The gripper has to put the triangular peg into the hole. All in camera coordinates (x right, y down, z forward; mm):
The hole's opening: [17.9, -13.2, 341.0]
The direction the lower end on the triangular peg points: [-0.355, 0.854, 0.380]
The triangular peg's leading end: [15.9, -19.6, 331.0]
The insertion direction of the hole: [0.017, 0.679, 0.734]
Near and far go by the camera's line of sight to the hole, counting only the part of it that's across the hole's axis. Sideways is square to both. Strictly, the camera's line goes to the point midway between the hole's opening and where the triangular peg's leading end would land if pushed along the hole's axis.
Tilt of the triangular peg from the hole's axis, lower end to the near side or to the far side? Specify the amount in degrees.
Near side, 24°
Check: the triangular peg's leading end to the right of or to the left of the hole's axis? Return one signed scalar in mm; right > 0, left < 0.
-2
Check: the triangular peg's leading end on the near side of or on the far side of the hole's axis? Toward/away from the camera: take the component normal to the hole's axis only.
Near side
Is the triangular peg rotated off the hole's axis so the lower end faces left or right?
Left
